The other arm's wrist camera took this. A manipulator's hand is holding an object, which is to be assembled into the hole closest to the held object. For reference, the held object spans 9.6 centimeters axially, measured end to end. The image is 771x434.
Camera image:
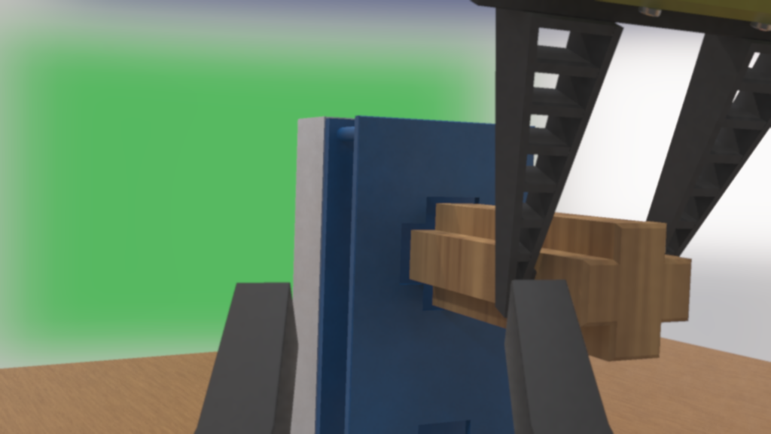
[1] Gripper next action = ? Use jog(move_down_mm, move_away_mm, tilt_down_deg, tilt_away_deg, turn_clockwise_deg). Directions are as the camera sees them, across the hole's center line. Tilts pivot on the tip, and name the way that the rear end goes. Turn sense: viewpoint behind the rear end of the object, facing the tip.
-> jog(0.1, -0.8, 0, 0, 0)
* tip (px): (453, 253)
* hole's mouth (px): (451, 253)
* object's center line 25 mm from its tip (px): (491, 261)
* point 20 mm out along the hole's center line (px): (481, 259)
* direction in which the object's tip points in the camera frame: [-0.42, -0.07, 0.90]
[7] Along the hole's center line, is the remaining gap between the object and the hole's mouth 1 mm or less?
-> yes
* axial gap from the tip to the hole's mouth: 0 mm
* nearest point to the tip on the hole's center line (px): (451, 253)
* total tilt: 0.1°
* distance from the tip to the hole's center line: 1 mm
